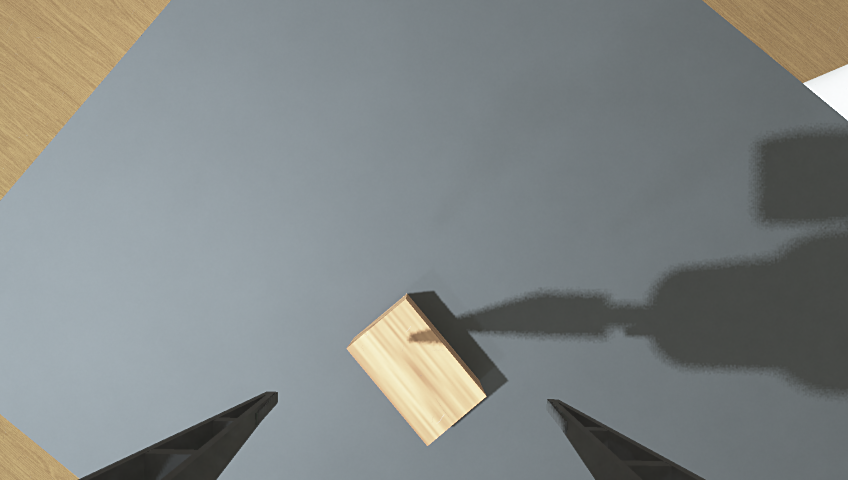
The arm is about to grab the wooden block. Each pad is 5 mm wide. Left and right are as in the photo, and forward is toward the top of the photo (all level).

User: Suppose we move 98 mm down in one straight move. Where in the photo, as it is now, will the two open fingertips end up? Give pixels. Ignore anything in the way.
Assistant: [333, 337] and [496, 341]

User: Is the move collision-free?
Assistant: Yes
